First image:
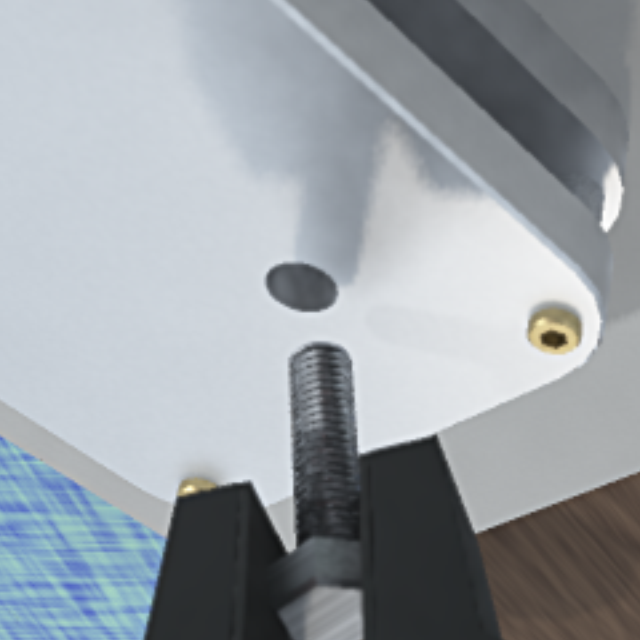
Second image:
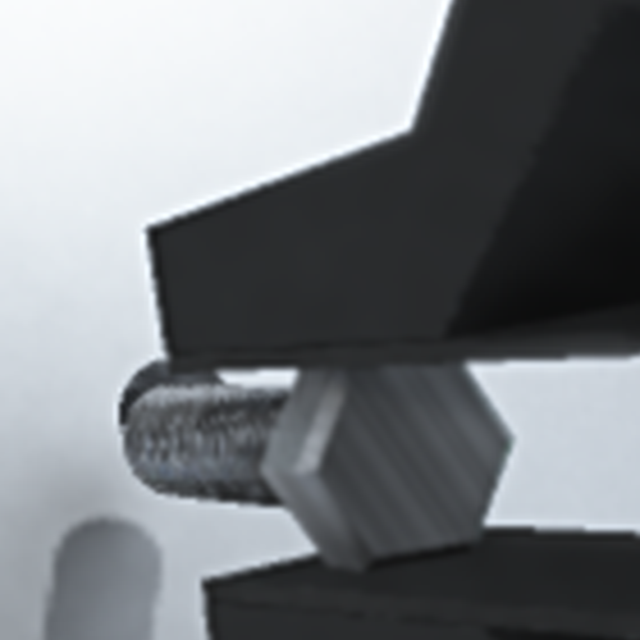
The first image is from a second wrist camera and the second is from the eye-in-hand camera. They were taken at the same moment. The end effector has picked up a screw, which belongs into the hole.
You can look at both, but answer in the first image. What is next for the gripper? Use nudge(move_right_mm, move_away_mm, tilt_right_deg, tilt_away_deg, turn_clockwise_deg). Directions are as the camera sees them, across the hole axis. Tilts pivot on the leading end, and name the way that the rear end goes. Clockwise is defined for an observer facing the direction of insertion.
nudge(-2.8, -1.5, -12, 7, 0)
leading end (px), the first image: (320, 361)
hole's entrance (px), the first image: (301, 287)
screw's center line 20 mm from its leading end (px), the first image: (331, 572)
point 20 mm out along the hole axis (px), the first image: (246, 498)
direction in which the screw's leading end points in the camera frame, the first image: [-0.09, -0.79, 0.61]
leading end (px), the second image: (173, 439)
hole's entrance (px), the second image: (179, 418)
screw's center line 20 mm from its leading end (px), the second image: (369, 452)
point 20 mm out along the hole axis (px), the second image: (337, 305)
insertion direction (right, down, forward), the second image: [-0.40, 0.20, 0.89]
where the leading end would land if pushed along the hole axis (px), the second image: (136, 465)
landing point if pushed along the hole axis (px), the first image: (333, 308)
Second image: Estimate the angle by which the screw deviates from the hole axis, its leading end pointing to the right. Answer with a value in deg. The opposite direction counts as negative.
-4
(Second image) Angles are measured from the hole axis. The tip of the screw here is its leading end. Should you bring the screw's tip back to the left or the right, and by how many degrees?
The right, 4°
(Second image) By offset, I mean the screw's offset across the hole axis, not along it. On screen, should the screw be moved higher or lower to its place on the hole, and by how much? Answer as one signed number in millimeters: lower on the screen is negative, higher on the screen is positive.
+2.4 mm
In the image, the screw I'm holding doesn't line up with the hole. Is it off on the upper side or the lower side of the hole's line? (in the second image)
lower
